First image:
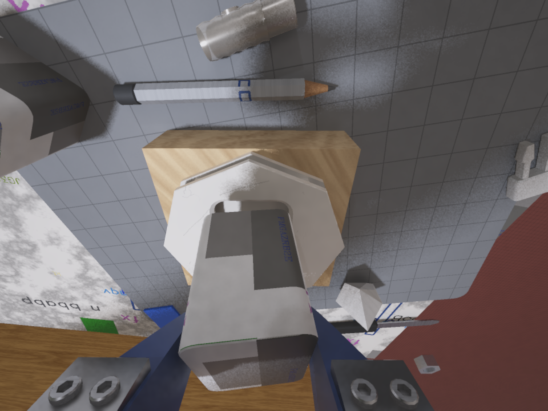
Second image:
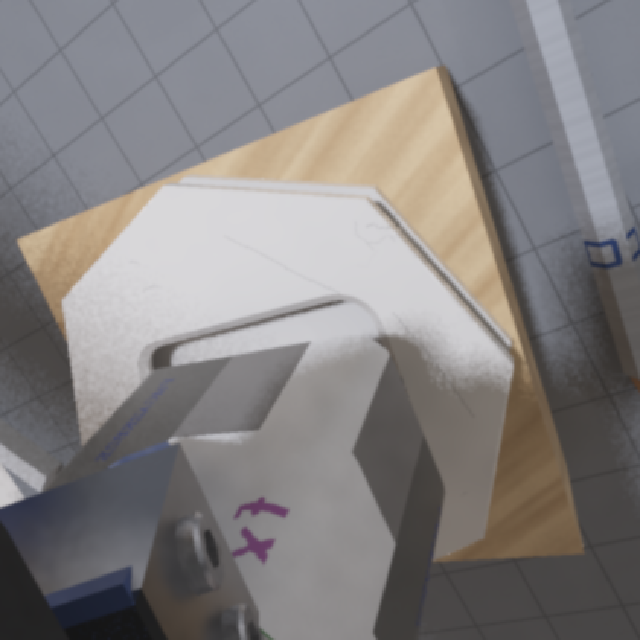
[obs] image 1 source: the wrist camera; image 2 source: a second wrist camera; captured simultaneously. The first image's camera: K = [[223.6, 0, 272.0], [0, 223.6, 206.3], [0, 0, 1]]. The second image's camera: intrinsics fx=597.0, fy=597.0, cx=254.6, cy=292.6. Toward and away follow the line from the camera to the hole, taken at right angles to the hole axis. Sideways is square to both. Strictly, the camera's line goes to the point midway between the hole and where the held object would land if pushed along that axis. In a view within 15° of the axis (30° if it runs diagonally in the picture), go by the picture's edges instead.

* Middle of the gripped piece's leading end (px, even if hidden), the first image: [250, 249]
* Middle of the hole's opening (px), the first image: [253, 242]
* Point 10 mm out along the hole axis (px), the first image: [251, 255]
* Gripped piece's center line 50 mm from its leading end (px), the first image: [253, 363]
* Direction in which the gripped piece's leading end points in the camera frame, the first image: [-0.10, -0.66, 0.75]
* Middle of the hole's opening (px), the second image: [272, 409]
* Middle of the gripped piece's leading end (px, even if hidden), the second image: [284, 435]
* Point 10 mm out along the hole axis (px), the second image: [257, 434]
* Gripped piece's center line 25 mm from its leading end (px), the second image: [230, 536]
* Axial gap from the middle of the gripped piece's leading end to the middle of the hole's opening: 1.26 cm
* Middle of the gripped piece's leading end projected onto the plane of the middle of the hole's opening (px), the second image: [301, 402]
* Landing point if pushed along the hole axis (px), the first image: [252, 233]

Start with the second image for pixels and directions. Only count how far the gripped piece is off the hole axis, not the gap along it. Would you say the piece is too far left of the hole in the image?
No

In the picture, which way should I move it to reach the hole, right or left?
left

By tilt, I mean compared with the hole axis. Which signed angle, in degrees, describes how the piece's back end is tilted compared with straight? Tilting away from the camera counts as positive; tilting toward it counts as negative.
+9°

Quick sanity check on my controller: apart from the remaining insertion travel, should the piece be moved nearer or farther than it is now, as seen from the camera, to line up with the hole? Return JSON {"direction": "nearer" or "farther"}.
{"direction": "farther"}

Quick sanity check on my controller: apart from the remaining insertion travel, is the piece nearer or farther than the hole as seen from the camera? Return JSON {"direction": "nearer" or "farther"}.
{"direction": "nearer"}
